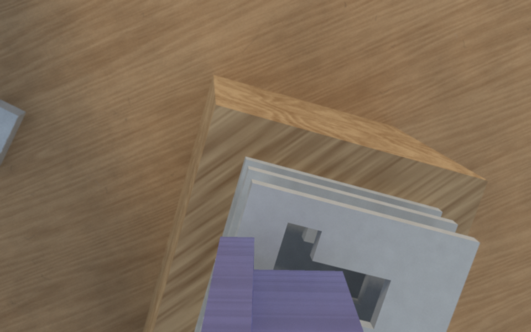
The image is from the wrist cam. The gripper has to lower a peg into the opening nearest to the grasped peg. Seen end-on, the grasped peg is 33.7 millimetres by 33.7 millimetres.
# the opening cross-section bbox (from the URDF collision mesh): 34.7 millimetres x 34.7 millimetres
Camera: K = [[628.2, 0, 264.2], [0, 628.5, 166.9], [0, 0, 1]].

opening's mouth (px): (327, 291)
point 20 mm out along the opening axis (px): (341, 323)
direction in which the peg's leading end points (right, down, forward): [-0.01, -0.20, 0.98]
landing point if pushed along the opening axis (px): (278, 285)
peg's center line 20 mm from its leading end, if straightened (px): (289, 328)
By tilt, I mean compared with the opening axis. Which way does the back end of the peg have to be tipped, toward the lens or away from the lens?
Away from the lens
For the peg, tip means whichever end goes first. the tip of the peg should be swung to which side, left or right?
left
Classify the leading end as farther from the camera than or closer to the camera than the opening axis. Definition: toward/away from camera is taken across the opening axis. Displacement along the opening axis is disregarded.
closer
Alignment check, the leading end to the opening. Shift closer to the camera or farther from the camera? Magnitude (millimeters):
farther, 7.1 mm
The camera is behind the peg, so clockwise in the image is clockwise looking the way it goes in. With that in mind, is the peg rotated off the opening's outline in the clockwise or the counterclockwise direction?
It's rotated off in the counterclockwise direction.
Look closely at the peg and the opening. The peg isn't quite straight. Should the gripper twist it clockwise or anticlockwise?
clockwise
